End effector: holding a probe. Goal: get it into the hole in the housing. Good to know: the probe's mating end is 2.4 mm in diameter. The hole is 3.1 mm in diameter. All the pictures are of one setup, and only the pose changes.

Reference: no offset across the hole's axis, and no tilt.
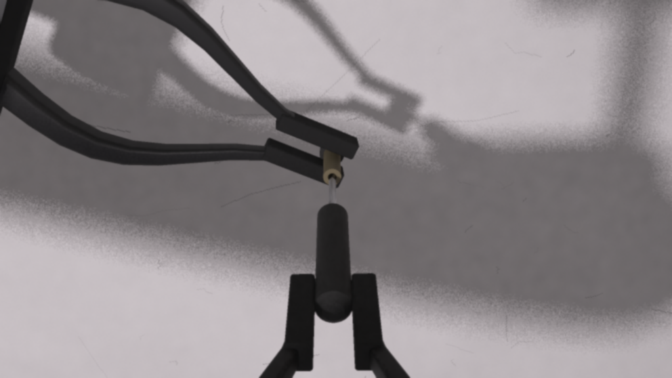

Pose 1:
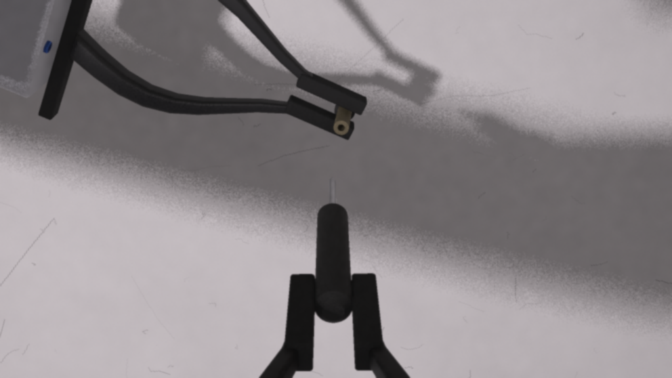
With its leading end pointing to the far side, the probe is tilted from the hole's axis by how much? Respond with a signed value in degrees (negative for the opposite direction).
+1
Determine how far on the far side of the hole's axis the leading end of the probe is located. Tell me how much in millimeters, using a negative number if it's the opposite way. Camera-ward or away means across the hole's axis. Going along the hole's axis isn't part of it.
-1
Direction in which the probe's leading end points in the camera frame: [-0.01, -0.43, 0.91]

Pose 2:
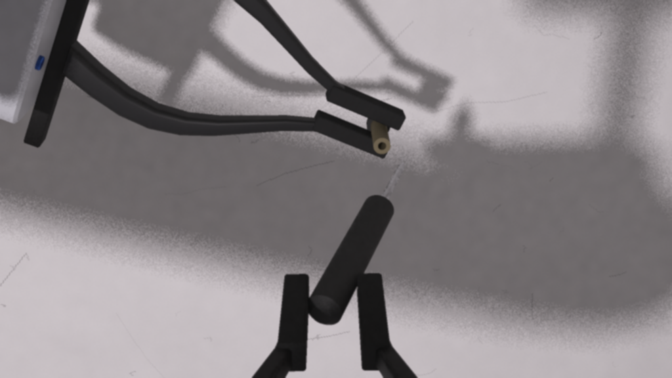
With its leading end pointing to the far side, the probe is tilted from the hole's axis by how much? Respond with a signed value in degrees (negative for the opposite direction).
-2
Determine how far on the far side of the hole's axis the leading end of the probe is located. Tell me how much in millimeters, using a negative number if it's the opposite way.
0
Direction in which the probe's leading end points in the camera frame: [0.33, -0.50, 0.80]

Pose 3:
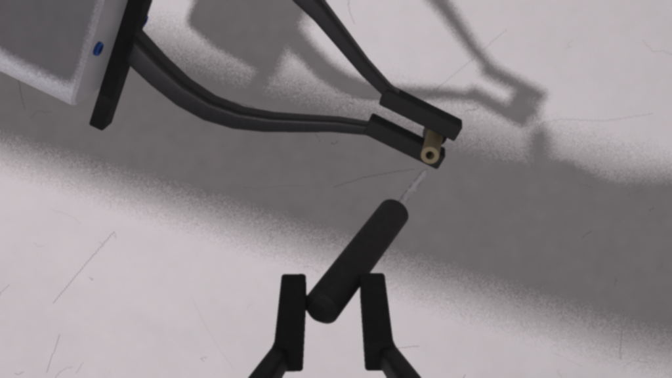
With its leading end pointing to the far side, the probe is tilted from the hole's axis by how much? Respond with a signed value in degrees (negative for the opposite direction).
-8
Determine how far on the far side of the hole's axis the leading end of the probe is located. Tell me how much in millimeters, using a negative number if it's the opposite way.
+2
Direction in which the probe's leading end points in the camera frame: [0.43, -0.46, 0.77]

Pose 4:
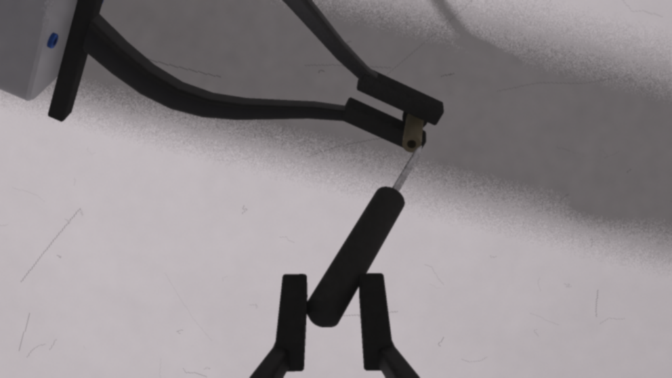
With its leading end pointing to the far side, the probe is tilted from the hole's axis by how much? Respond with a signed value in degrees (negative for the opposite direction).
-9
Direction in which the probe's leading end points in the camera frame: [0.40, -0.58, 0.71]

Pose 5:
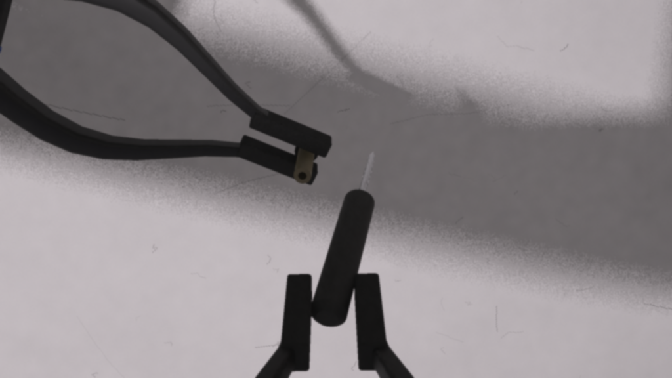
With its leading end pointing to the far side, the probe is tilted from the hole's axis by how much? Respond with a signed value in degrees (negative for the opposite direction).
-8
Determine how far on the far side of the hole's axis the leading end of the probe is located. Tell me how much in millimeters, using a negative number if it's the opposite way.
-14
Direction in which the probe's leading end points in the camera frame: [0.18, -0.55, 0.81]

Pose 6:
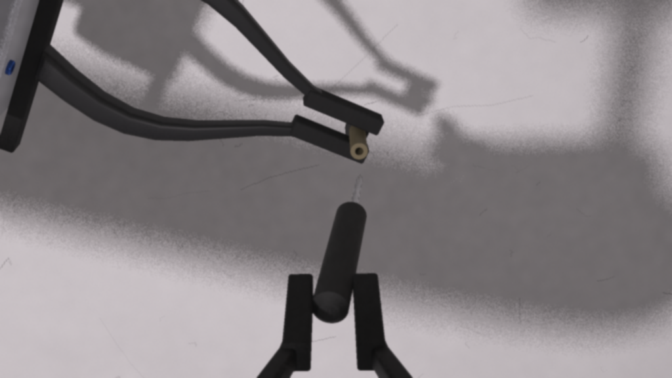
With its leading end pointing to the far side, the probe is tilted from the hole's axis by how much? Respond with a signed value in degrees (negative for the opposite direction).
0
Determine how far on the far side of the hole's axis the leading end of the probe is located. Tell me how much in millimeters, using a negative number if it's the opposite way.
+4
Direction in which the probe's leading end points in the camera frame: [0.13, -0.44, 0.89]

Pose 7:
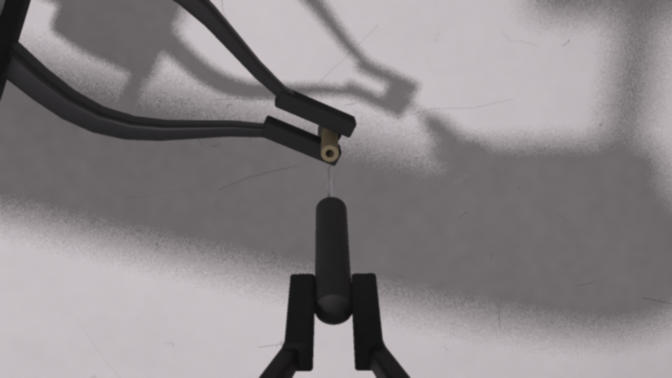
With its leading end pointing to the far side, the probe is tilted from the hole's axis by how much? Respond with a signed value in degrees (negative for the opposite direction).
-4
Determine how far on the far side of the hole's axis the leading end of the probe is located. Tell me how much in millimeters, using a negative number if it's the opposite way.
+1
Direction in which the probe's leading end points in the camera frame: [-0.02, -0.48, 0.88]
